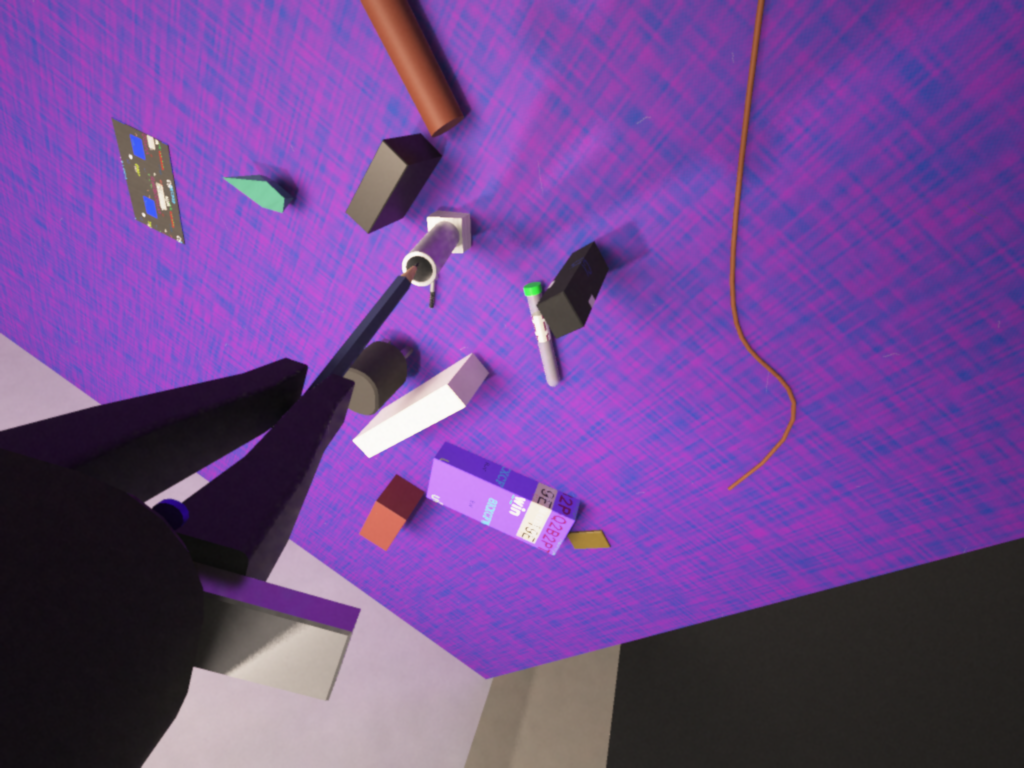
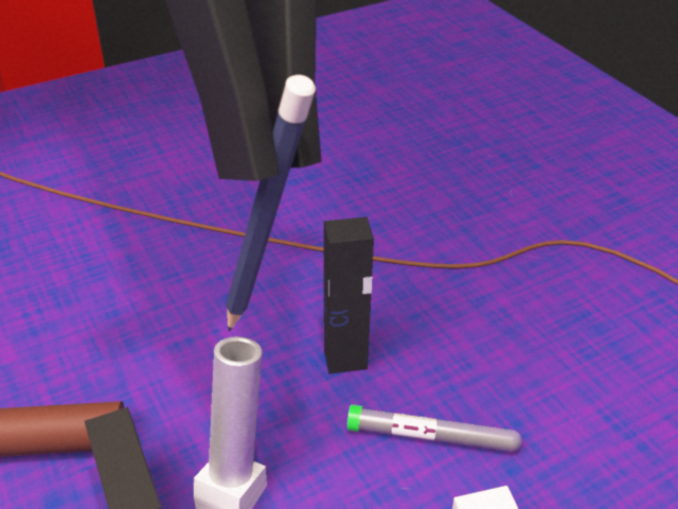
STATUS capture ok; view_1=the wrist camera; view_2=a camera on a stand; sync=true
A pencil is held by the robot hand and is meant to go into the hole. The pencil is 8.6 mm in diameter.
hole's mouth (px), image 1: [419, 269]
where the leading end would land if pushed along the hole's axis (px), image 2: [228, 343]

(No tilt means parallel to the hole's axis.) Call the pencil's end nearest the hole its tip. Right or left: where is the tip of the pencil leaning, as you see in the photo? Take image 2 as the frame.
left
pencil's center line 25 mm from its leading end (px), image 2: [240, 293]
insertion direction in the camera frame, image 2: [-0.11, 0.87, 0.48]
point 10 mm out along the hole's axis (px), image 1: [414, 276]
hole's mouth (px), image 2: [238, 349]
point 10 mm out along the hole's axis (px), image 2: [239, 329]
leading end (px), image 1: [418, 263]
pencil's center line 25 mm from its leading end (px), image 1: [395, 293]
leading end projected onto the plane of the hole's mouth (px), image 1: [421, 259]
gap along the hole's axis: 6 mm

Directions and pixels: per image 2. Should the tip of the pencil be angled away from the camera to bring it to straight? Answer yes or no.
no

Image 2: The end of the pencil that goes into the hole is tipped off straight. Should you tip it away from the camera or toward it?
toward

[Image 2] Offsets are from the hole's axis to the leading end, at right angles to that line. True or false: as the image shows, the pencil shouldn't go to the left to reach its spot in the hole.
True

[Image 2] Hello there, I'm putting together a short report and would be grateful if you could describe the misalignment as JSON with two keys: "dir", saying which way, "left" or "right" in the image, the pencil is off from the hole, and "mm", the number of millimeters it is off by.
{"dir": "left", "mm": 4}
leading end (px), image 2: [229, 330]
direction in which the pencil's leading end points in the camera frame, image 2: [-0.26, 0.63, 0.73]

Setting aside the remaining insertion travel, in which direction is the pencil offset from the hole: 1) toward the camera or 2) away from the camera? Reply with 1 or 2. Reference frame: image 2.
2

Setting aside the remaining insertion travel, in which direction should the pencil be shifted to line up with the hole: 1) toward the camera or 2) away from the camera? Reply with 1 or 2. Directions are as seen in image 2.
1

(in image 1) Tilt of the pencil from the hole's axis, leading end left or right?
right

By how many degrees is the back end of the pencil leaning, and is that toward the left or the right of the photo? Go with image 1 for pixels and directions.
14°, toward the left.

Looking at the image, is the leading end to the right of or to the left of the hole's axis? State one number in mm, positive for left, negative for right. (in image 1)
-2

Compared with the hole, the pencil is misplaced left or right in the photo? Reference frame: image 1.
Right
